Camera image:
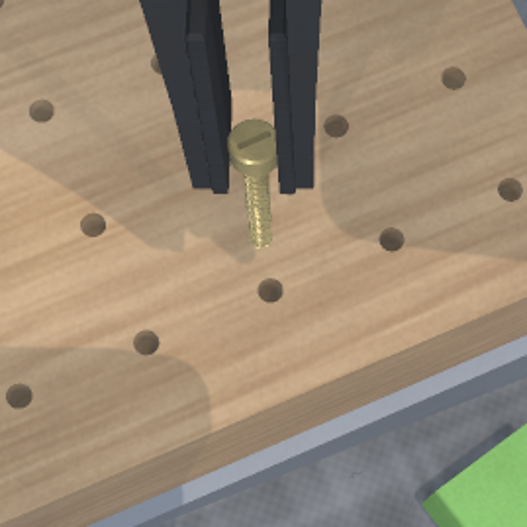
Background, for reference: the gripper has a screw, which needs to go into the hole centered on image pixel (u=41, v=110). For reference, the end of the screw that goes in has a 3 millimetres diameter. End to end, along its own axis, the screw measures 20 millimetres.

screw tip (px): (260, 238)
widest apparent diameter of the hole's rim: 25 px
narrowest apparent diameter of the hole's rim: 23 px
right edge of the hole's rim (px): (54, 108)
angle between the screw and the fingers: 2.1 deg
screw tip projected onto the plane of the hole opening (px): (261, 265)
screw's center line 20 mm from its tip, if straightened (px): (259, 155)
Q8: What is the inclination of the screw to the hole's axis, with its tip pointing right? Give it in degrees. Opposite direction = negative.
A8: 0.5
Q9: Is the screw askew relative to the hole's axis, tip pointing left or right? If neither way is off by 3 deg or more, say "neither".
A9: neither
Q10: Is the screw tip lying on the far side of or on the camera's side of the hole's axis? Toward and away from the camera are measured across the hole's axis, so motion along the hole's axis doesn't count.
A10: camera's side
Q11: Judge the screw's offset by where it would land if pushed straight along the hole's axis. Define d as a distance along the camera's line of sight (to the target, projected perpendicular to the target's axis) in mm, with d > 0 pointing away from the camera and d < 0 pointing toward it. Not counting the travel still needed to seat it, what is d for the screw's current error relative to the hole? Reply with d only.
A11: -28.4
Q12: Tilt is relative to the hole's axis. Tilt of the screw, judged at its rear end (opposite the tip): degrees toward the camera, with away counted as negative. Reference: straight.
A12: -5.1°
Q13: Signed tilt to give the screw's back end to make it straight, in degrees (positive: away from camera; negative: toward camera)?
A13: -5.1°
